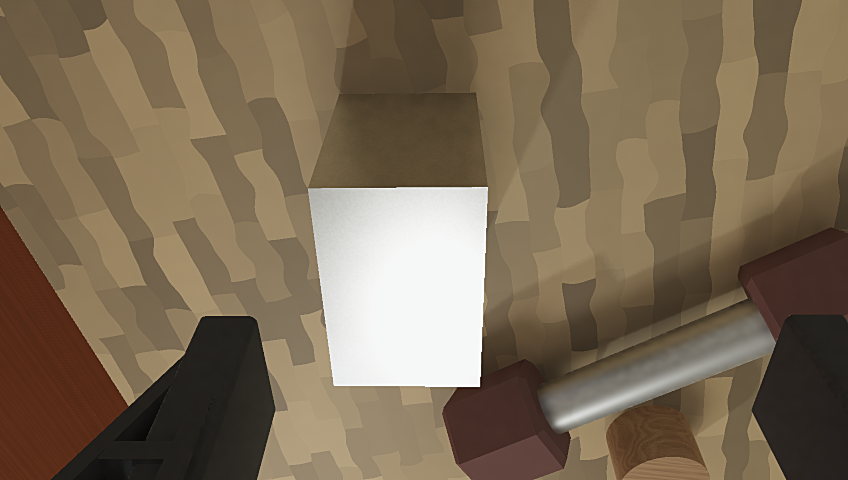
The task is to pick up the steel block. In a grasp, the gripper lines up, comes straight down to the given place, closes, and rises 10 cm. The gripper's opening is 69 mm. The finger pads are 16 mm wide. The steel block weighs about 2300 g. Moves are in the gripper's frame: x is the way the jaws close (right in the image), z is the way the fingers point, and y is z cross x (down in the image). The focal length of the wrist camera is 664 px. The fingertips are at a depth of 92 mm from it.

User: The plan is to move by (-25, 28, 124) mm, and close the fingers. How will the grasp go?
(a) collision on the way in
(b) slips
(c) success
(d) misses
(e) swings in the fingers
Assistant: e

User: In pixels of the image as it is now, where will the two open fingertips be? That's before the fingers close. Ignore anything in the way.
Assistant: (286, 150) and (503, 148)

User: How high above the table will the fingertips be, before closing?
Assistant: 47 mm

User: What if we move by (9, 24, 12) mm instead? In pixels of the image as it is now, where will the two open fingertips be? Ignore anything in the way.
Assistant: (353, 418) and (751, 418)

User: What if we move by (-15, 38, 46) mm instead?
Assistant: (270, 345) and (571, 344)

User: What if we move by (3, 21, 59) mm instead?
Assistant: (348, 249) and (648, 247)

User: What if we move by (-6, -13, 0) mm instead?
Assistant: (206, 292) and (745, 290)

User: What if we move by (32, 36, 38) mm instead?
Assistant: (477, 361) and (799, 361)
